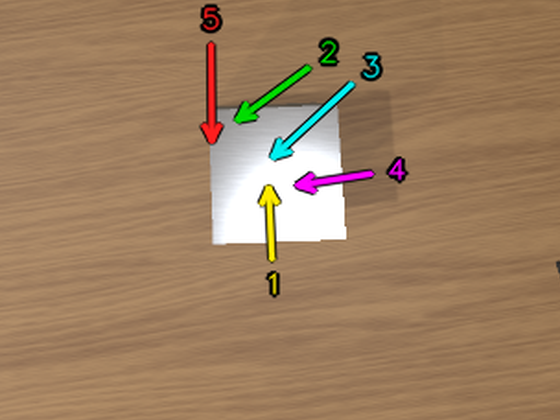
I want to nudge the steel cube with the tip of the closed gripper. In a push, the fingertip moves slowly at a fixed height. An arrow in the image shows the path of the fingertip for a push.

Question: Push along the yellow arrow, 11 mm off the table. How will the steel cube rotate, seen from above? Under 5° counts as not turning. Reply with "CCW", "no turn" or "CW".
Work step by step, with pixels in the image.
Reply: The push goes from [272, 259] to [268, 188].
In the image, it goes mostly up.
The center of mass is at [270, 164]. Projected to the push's height, it's at [267, 160].
The push's line passes through the center of mass.
Pushing up, through the center of mass, slides it with almost no turn.
Answer: no turn
